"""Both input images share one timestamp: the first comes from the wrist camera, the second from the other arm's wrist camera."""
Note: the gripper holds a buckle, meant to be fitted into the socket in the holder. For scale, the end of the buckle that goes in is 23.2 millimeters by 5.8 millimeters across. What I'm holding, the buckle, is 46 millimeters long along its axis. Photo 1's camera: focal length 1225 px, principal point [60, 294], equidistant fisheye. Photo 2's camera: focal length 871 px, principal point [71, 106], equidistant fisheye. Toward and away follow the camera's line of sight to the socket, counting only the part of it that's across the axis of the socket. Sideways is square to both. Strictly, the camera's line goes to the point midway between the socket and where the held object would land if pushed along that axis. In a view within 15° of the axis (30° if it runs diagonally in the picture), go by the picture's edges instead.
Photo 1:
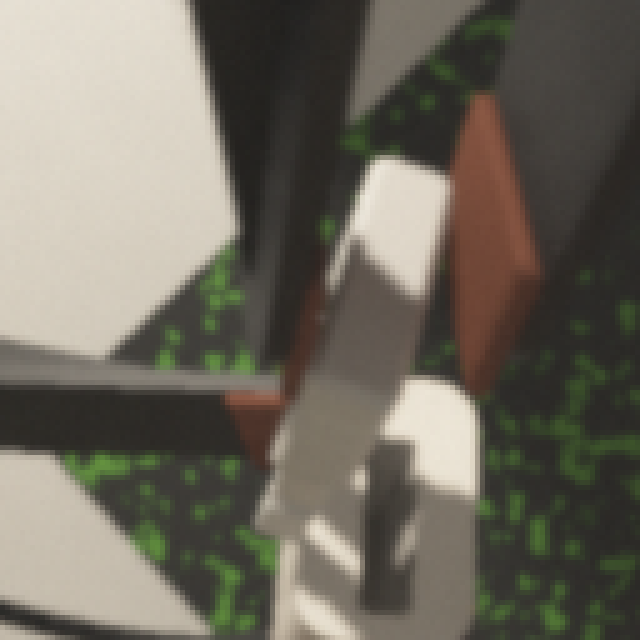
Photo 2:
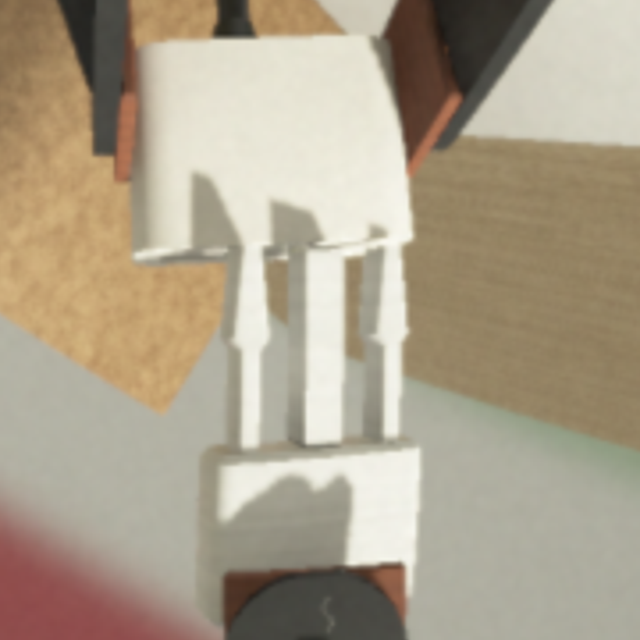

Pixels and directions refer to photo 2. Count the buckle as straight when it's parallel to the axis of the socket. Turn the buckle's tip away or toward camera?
away

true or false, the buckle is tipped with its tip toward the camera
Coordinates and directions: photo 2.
true

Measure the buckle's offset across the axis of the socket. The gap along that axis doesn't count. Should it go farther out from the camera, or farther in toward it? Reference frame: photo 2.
Farther out from the camera, 10 mm.

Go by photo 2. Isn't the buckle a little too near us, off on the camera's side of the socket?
Yes

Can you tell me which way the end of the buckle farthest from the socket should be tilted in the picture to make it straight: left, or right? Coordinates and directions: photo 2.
Right

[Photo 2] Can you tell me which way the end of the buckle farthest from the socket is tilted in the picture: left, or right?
Left

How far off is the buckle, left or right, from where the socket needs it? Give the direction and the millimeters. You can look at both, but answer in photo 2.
8 mm right

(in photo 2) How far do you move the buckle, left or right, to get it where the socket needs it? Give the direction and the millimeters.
8 mm left

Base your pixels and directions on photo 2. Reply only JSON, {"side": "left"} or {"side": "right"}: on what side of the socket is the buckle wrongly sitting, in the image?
{"side": "right"}
